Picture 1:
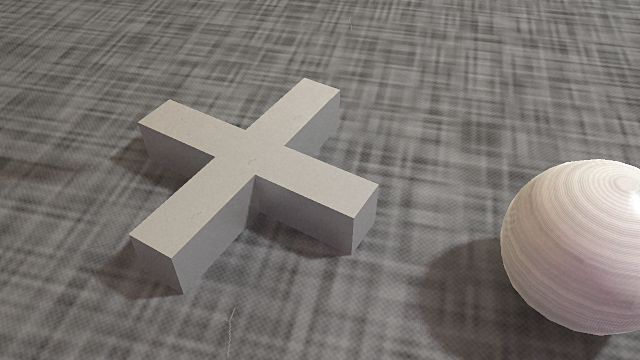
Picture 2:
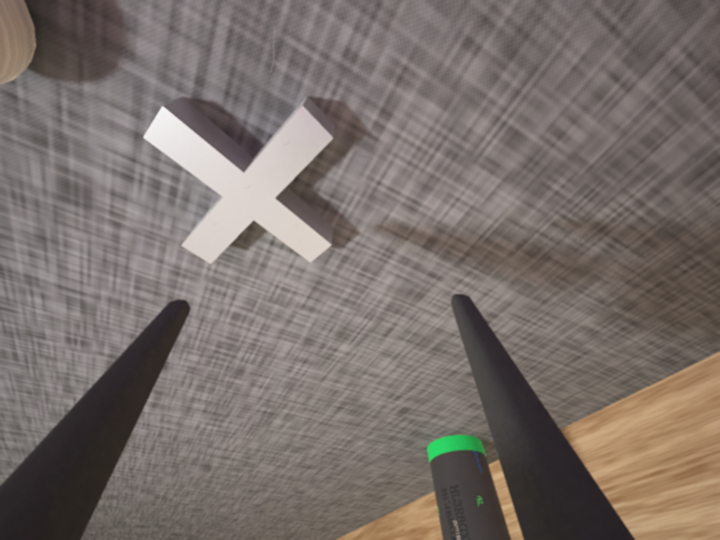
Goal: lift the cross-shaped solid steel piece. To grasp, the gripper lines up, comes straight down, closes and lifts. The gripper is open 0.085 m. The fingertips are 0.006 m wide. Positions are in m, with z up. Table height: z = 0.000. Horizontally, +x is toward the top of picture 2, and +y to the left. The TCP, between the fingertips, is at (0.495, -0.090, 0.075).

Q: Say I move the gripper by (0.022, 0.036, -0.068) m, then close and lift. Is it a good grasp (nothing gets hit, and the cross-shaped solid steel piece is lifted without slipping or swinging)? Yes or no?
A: Yes

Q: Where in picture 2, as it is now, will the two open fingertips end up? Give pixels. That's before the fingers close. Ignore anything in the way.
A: (152, 161) and (343, 158)
